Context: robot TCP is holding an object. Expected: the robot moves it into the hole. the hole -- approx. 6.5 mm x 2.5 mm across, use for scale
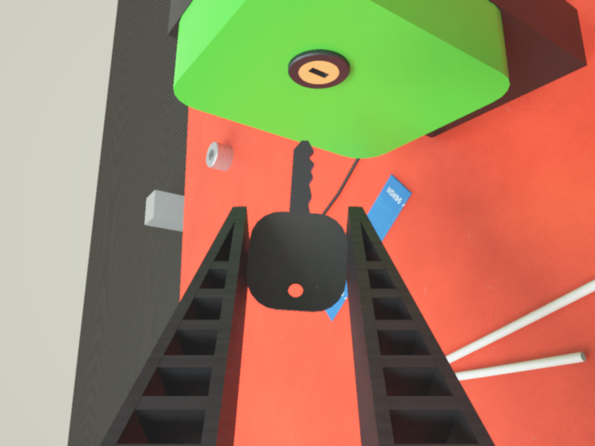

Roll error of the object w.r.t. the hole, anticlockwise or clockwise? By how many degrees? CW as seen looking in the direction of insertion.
35° anticlockwise

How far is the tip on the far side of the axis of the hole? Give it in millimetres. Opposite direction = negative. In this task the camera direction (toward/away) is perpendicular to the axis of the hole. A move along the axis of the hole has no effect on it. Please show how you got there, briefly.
Tip at (305,142), hole at (318,72)
Gap along the axis ≈ 23.4 mm
Pushed straight in, it lands at (305,71)
Its miss has a component of 1.4 px nearer to the camera
Scale that way ≈ 1.89 px/mm
Offset = 1.4 / 1.89 = 0.7 mm
Answer: -0.7
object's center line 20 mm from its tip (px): (300,208)
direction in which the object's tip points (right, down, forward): [0.06, -0.96, 0.26]
